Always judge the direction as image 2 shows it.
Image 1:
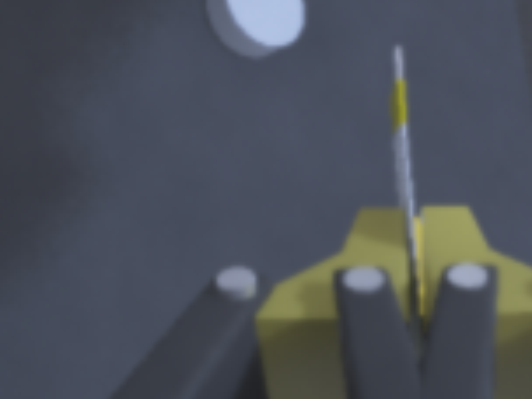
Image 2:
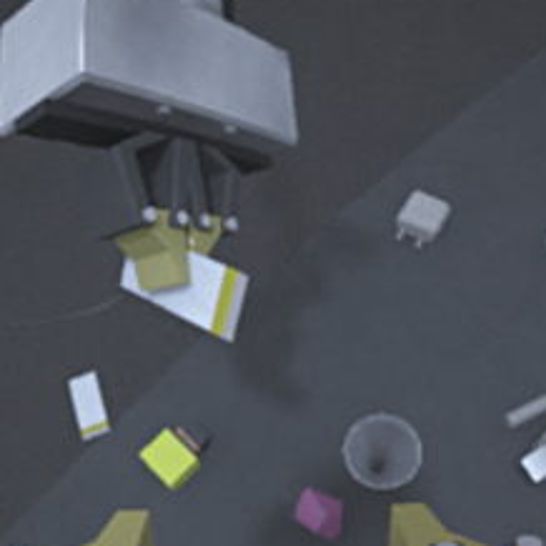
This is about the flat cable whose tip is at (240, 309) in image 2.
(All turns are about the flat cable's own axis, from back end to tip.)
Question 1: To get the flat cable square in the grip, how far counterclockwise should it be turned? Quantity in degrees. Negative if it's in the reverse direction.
-4
